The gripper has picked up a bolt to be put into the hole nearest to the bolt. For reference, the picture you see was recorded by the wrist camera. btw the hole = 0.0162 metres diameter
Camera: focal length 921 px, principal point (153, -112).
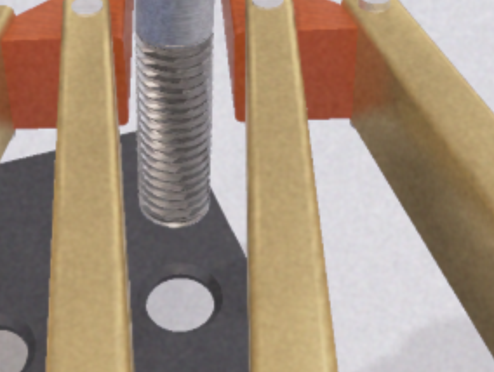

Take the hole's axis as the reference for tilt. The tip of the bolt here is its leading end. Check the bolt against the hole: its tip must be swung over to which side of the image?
Right
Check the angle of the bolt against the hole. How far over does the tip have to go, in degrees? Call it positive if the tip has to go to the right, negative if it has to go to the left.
+2°
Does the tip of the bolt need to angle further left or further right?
Further right
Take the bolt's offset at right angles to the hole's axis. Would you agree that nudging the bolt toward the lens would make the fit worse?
Yes
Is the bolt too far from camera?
No
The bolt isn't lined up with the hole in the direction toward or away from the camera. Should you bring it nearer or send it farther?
Farther
